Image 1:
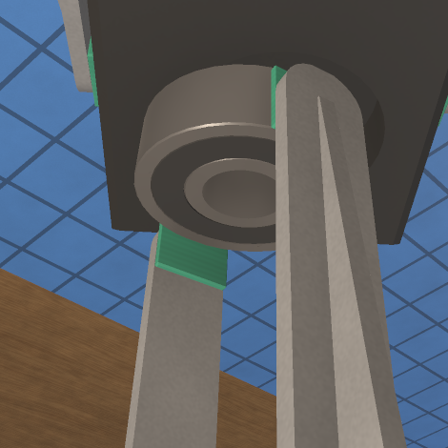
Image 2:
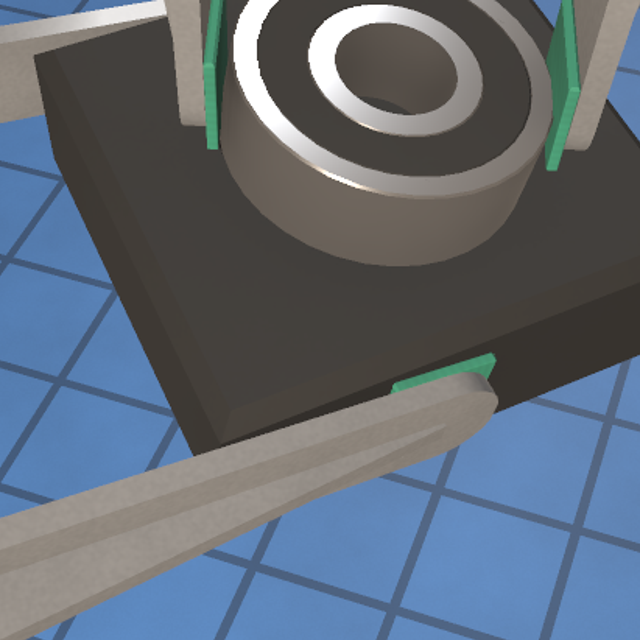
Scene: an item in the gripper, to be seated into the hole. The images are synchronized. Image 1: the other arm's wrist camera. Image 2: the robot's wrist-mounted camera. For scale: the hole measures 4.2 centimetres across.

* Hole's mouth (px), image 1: [280, 136]
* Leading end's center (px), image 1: [248, 139]
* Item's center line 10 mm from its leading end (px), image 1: [245, 180]
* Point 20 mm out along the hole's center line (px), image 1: [281, 210]
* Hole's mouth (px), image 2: [369, 122]
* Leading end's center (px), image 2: [373, 140]
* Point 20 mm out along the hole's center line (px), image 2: [380, 14]
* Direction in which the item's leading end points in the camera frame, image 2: [-0.20, 0.53, 0.83]
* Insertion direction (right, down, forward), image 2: [-0.06, 0.52, 0.85]
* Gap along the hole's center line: 4.6 mm
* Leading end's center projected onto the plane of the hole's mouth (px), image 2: [371, 163]
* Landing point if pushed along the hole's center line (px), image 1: [249, 123]

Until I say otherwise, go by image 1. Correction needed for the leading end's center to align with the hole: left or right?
Right

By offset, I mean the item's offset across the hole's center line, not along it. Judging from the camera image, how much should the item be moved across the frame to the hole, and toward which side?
6.3 mm toward the right

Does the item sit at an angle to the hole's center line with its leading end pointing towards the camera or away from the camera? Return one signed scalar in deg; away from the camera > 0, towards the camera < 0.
-8

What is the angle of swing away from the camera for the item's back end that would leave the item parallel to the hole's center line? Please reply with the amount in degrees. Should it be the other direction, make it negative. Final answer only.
-8

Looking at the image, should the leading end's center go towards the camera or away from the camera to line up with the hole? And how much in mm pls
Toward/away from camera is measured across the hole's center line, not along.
3.4 mm away

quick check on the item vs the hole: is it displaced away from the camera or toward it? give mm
toward the camera, 3.4 mm
